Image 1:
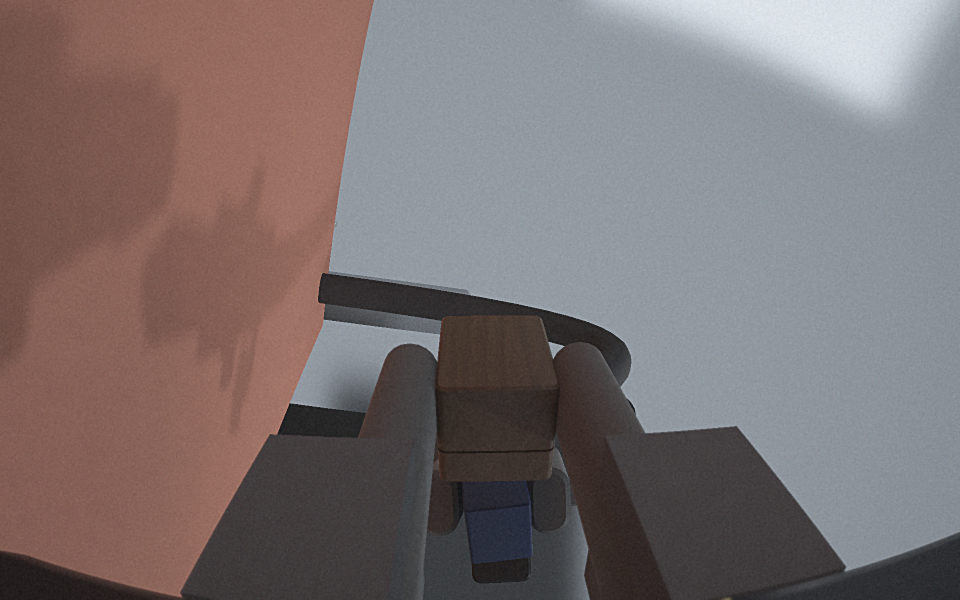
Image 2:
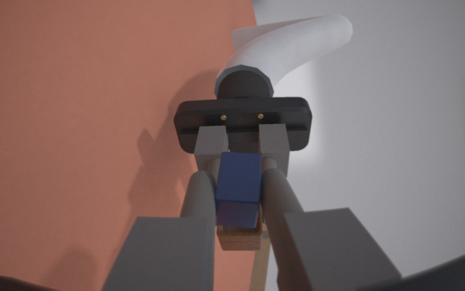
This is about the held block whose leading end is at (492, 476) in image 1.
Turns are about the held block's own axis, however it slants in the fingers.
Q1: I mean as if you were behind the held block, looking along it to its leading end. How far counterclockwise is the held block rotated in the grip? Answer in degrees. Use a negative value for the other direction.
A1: -8

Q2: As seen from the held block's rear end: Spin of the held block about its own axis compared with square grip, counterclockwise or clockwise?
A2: clockwise

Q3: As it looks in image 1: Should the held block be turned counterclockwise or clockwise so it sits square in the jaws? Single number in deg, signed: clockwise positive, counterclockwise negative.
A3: 8

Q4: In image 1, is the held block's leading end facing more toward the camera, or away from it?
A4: toward
